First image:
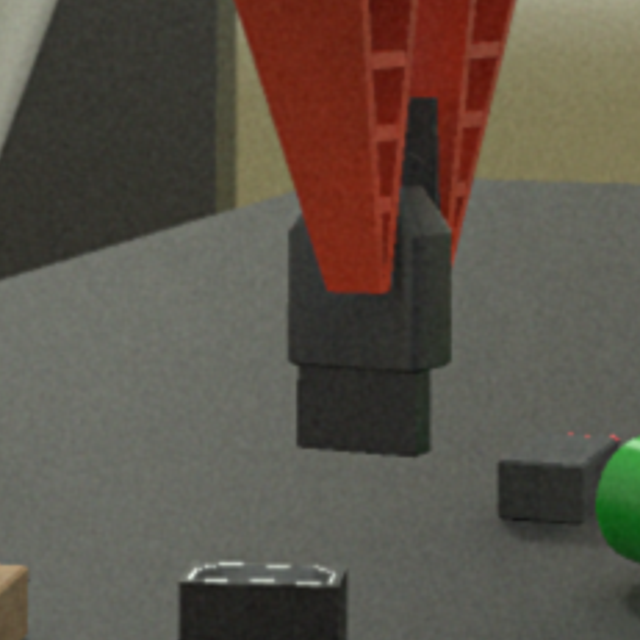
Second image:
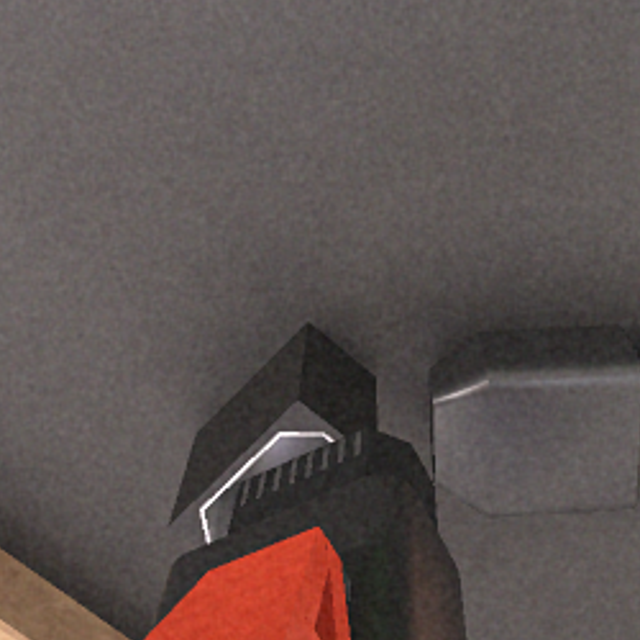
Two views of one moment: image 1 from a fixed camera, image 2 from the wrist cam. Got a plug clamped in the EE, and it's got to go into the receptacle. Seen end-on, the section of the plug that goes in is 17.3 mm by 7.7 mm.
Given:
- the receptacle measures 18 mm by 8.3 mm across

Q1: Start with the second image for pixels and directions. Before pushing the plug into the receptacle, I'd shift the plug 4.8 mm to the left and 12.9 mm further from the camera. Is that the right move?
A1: No. Turn the plug 21 deg anticlockwise, as seen from its rear end. Then make that move, and guide it straight in.
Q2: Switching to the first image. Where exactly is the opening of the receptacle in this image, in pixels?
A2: (264, 573)
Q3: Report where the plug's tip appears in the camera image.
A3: (368, 449)
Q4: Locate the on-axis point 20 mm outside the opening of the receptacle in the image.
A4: (264, 421)
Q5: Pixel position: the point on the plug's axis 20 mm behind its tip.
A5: (369, 297)
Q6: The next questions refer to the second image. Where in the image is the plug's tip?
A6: (324, 487)
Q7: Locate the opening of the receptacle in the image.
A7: (272, 495)
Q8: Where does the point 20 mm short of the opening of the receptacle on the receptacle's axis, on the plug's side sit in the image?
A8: (251, 637)
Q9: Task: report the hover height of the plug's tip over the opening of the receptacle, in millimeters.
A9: 16.0 mm
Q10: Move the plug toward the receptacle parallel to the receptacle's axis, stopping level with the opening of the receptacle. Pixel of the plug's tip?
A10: (330, 392)
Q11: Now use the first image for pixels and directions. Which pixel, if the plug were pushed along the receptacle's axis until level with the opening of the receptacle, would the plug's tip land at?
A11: (367, 570)
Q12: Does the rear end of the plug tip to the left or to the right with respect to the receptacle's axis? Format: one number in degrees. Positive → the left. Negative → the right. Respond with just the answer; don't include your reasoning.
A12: 0
